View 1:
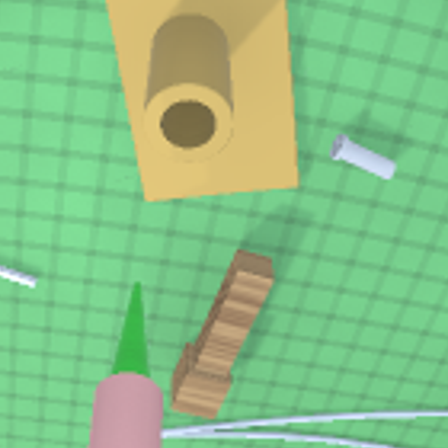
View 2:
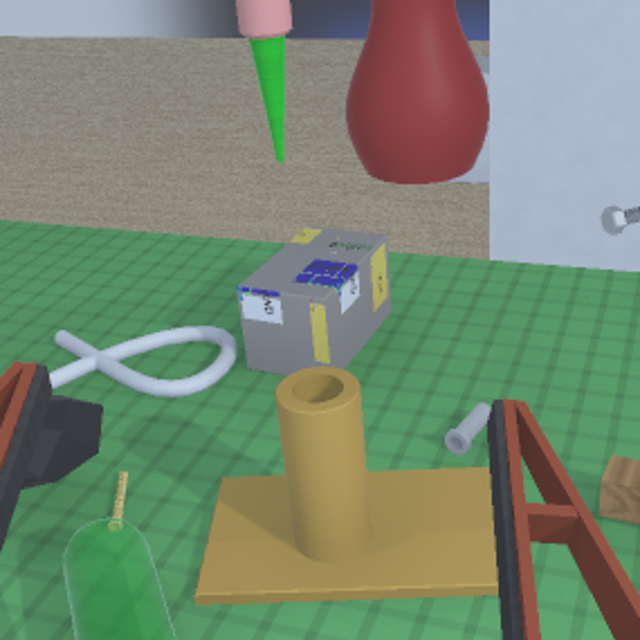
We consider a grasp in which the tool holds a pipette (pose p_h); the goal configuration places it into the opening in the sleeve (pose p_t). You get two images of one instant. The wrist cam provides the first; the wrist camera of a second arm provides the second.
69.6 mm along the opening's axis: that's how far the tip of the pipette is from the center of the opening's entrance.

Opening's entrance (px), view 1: (188, 124)
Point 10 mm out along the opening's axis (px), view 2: (314, 357)
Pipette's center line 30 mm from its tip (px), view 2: (266, 32)

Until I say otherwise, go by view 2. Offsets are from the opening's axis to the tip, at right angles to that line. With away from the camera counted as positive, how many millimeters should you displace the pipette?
8.9 mm

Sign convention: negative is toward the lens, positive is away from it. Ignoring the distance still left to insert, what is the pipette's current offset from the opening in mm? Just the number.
-8.9

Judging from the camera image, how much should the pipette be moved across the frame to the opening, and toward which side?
3.1 mm toward the right

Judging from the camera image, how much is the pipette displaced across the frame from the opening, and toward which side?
3.1 mm toward the left
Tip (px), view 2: (280, 161)
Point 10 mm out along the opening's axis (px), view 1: (188, 142)

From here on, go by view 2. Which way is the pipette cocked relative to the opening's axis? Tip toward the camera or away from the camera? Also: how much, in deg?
0 degrees

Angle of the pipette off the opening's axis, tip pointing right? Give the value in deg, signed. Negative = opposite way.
0
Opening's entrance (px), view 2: (317, 388)
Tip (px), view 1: (137, 285)
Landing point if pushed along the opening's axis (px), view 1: (152, 122)
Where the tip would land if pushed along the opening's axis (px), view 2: (308, 407)
